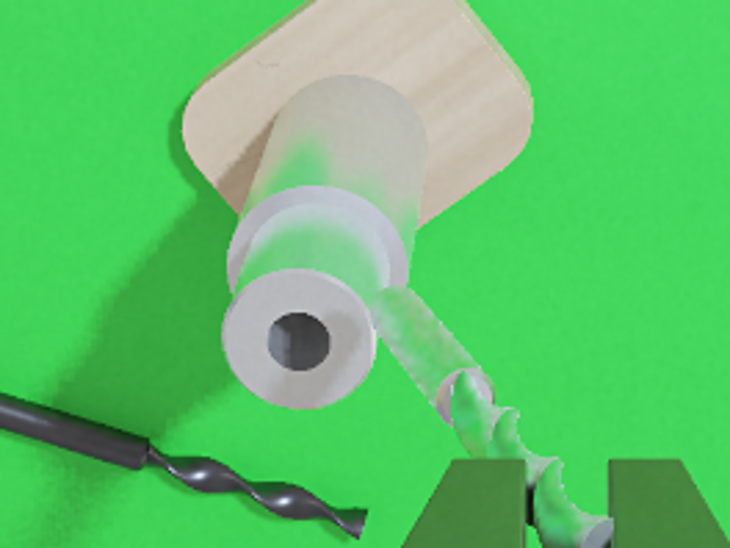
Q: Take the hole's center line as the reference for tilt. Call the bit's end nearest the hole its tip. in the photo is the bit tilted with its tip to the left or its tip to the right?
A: left
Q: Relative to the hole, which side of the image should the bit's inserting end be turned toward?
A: Right
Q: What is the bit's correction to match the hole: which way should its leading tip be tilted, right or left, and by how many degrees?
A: Right, 13 degrees
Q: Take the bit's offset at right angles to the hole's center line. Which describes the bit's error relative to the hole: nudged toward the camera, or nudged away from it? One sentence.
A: It's nudged toward the camera.
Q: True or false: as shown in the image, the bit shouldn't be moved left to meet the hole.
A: False
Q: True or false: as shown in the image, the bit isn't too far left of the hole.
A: True
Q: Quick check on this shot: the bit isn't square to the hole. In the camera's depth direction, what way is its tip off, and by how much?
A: Away from the camera, 14°
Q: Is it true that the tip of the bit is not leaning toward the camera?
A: Yes
